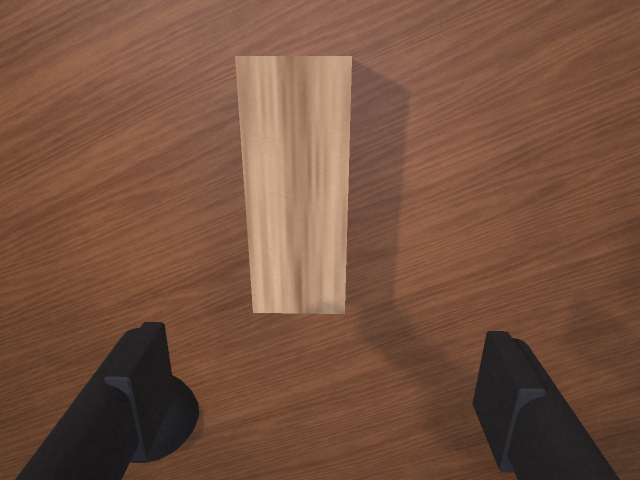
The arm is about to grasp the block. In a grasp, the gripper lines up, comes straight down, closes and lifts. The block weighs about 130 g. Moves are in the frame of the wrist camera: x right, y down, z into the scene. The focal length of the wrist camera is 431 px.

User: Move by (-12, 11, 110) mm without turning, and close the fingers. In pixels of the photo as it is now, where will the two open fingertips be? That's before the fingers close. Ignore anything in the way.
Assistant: (220, 323) and (378, 327)

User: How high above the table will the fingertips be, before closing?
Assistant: 27 mm

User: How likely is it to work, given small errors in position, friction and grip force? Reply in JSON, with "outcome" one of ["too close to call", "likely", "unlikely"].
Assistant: {"outcome": "unlikely"}

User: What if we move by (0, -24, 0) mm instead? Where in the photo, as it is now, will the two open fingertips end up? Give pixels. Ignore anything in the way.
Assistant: (170, 270) and (478, 277)

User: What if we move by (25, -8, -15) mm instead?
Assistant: (256, 344) and (610, 354)

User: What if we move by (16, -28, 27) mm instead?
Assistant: (245, 252) and (495, 258)
